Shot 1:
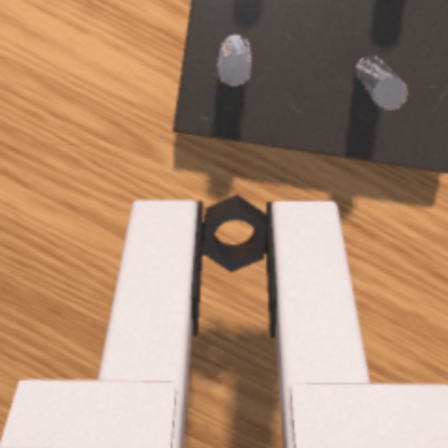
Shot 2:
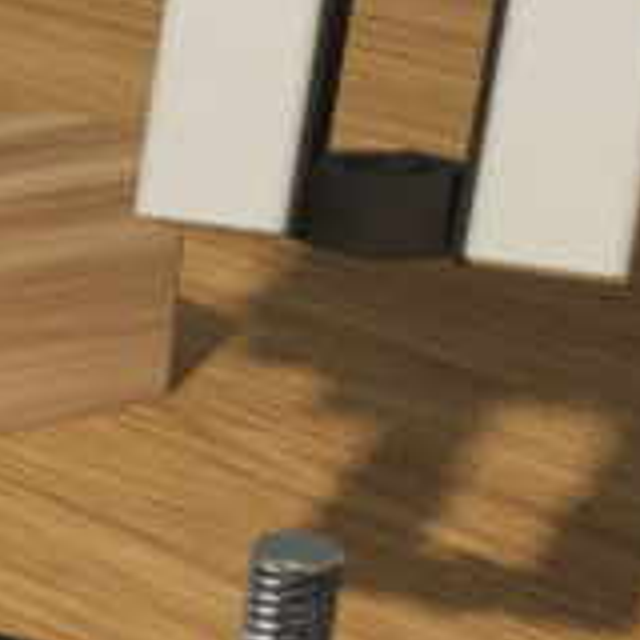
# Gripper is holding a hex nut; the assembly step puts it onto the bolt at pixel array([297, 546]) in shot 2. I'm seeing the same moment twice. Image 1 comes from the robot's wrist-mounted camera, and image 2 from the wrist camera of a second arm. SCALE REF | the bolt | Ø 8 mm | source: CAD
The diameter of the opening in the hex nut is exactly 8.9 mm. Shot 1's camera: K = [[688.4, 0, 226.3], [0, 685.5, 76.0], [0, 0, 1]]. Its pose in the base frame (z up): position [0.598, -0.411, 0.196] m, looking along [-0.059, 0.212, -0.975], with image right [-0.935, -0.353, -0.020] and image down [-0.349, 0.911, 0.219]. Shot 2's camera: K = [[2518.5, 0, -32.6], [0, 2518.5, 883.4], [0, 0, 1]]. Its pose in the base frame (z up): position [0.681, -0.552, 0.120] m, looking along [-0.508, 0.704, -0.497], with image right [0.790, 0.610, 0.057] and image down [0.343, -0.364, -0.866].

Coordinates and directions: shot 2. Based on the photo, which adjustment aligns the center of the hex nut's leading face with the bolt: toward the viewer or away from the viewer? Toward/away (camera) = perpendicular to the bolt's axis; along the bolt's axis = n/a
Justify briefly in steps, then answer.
Shot 2: leading end at [383, 242], bolt at [297, 546]
Shot 1: leading end at [233, 225], bolt at [234, 69]
Let g be the gap along the axis, d the offset away from shot 2's camera, and s the offset to the right in shot 2
s ≈ 3.8 mm
In shot 2 it looks 27.4 mm out along the axis: 0.93 g + 0.37 d = 27.4
In shot 1 it looks 33.4 mm out along the axis: 0.21 g + 0.96 d + 0.16 s = 33.4
Solving: g = 17.4 mm, d = 30.4 mm
Final answer: toward
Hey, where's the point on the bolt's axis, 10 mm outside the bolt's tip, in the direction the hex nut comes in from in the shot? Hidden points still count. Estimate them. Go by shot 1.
[233, 79]
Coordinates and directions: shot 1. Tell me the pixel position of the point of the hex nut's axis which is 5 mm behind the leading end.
[234, 236]
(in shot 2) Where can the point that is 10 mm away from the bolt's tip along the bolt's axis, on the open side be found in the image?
[313, 430]
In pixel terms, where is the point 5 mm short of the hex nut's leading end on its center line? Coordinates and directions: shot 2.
[388, 185]
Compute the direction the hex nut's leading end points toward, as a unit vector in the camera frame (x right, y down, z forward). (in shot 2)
[0.00, 0.88, 0.47]
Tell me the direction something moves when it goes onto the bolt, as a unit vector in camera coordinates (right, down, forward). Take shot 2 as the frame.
[-0.06, 0.87, 0.50]
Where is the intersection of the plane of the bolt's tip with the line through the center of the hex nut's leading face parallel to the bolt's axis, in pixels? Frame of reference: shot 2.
[357, 431]
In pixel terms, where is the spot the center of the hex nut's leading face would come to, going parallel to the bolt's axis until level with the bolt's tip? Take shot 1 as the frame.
[234, 193]
